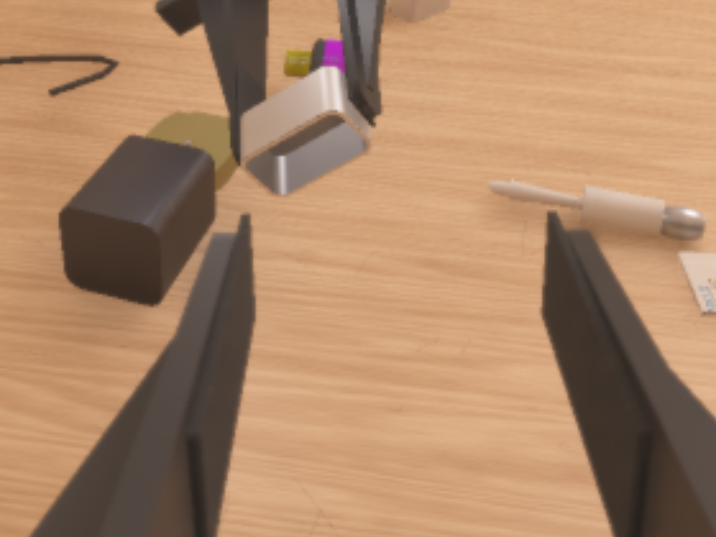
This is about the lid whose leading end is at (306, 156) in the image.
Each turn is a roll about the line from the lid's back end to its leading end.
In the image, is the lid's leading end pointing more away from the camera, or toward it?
Toward
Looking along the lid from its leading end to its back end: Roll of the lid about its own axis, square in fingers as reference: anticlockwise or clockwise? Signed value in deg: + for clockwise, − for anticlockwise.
-4
